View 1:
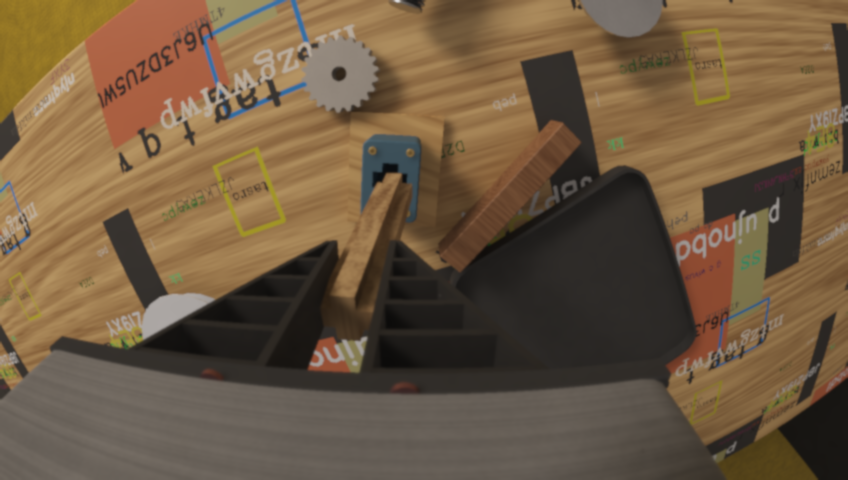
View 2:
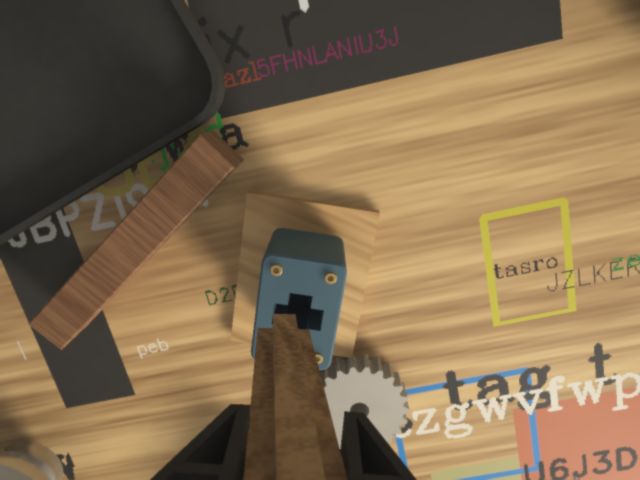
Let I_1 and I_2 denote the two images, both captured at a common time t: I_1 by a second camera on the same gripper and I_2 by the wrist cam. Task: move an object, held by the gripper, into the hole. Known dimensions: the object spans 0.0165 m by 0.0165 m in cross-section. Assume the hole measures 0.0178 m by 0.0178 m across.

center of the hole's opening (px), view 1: (389, 180)
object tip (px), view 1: (394, 189)
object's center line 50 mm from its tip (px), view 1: (373, 244)
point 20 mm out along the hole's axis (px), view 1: (386, 189)
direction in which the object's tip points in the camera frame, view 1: [0.09, -0.50, 0.86]
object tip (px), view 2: (282, 339)
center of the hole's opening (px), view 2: (297, 317)
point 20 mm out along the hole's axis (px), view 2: (293, 345)
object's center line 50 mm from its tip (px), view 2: (288, 415)
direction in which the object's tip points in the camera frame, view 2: [-0.10, -0.12, 0.99]
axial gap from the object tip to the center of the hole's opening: 18.1 mm
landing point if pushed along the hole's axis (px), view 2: (287, 314)
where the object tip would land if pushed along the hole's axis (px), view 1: (396, 181)
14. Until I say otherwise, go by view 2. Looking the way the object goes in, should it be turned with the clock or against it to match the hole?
With it
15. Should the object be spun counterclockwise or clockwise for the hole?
Clockwise
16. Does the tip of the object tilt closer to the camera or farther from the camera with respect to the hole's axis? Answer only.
farther
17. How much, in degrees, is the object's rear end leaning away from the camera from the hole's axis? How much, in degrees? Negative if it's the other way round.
-11
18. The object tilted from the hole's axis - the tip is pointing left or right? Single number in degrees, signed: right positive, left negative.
-5
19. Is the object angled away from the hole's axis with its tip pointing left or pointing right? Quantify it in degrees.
left, 5°
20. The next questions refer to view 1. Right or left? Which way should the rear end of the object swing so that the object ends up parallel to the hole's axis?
right
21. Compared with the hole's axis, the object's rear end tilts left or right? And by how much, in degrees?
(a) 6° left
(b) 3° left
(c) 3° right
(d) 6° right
a
